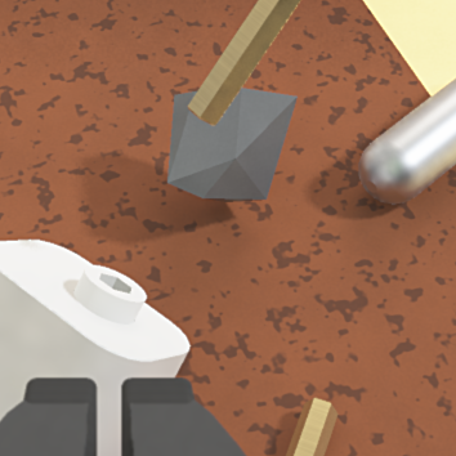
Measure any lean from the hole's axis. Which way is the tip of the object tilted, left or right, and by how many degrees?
Left, 7 degrees
